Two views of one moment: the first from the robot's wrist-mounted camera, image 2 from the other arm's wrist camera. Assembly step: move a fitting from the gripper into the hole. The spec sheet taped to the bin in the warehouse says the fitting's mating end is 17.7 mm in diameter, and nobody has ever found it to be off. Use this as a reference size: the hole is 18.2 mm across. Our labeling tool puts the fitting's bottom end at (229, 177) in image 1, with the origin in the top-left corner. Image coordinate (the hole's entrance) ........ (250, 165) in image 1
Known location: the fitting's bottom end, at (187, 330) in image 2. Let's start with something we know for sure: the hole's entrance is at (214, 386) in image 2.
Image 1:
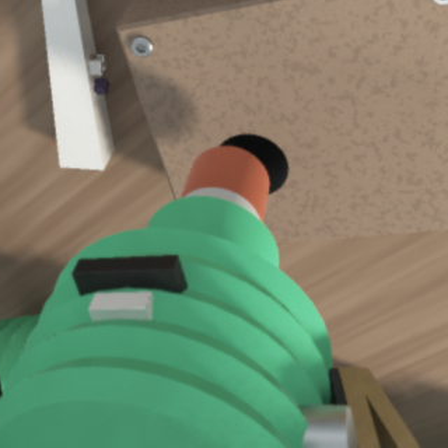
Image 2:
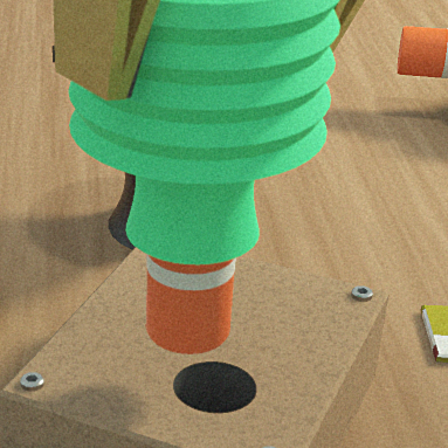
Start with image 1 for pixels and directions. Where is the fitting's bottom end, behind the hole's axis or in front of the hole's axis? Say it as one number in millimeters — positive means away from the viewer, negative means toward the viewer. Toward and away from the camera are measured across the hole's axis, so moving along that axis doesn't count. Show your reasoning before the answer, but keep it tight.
Image 1: tip at (229, 177), hole at (250, 165)
Image 2: tip at (187, 330), hole at (214, 386)
Let g be the gap along the axis, d the offset away from image 1's camera, and s the offset to the right in image 1
s ≈ -4.0 mm
In image 1 it looks 3.7 mm out along the axis: 0.58 g + 0.81 d + 0.02 s = 3.7
In image 2 it looks 11.3 mm out along the axis: 0.79 g - 0.44 d + 0.43 s = 11.3
Solving: g = 13.6 mm, d = -5.1 mm
Final answer: -5.1
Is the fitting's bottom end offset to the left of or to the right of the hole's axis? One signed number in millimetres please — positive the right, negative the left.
-4.0
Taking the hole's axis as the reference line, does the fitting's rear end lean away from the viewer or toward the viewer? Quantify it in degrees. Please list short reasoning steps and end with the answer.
Tip at (229, 177)
50 mm back along its center line: (181, 357)
If it were straight, that would be at (181, 357)
The difference has a component of 0.0 px away from the viewer
At about 4.26 px/mm, that's 0.0 / 4.26 = 0.0 mm
Its rear end leans asin(0.0 / 50) = 0° that way
Final answer: 0°
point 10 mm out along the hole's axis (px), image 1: (245, 190)
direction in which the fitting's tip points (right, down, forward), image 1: [0.24, -0.43, 0.87]
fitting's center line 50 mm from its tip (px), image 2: (198, 108)
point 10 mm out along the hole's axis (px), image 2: (217, 349)
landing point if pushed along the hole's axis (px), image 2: (185, 381)
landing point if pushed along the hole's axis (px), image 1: (238, 144)
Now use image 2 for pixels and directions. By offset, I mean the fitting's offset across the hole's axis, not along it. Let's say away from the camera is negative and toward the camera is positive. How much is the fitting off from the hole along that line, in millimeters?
-1.0 mm
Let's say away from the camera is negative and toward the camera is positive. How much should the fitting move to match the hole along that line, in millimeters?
+1.0 mm
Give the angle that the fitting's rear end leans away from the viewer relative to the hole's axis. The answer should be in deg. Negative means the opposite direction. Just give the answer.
0
